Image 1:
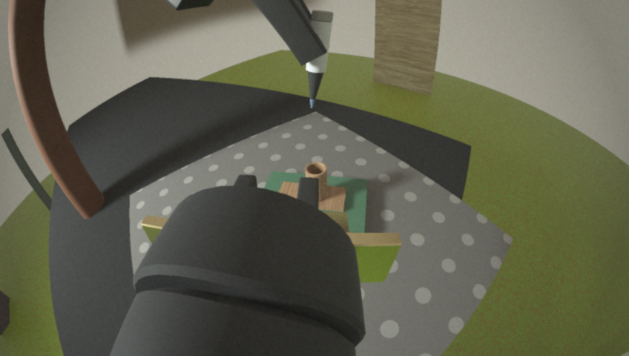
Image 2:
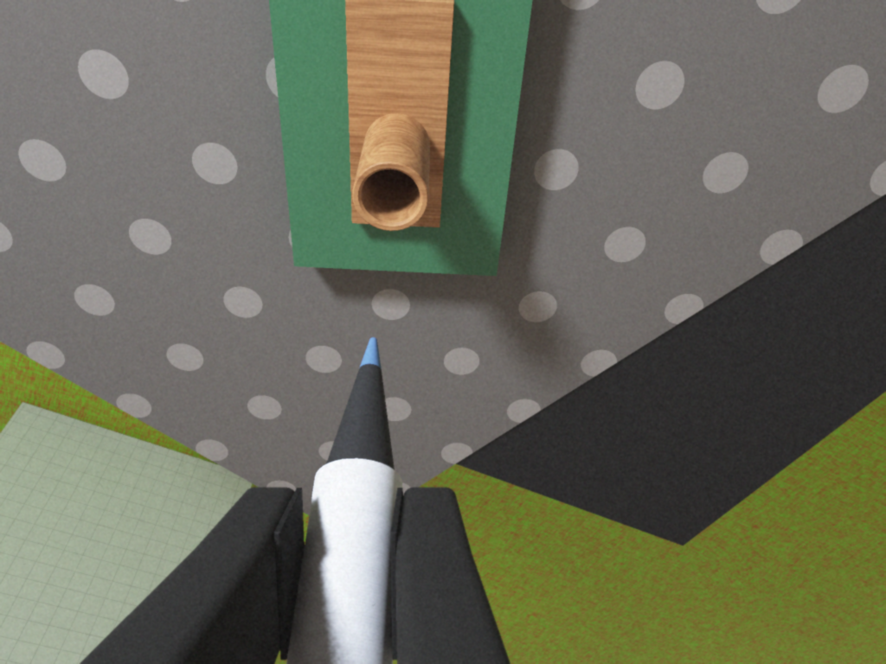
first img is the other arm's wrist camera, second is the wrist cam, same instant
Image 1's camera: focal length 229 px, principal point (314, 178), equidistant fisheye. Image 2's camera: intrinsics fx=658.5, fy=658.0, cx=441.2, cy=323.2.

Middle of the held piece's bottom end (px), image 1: (311, 107)
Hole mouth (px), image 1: (315, 168)
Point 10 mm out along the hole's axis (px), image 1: (315, 160)
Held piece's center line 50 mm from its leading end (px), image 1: (317, 54)
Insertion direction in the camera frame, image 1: [0.06, 0.75, 0.66]
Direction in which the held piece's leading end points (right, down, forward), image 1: [-0.10, 0.72, 0.68]
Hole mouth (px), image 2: (390, 198)
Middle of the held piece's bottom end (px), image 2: (373, 339)
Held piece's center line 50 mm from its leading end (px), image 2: (351, 551)
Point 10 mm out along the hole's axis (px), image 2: (388, 213)
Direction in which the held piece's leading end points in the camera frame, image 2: [0.01, -0.73, 0.68]
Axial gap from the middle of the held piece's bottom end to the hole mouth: 70.6 mm
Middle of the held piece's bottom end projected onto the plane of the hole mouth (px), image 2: (391, 197)
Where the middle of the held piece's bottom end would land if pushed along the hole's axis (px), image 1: (315, 168)

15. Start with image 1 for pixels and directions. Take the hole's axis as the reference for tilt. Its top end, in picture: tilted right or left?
right

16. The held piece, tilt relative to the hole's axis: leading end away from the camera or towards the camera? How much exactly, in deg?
Away, 2°

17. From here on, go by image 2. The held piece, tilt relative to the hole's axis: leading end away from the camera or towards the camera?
Towards

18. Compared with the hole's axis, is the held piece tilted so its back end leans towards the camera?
No
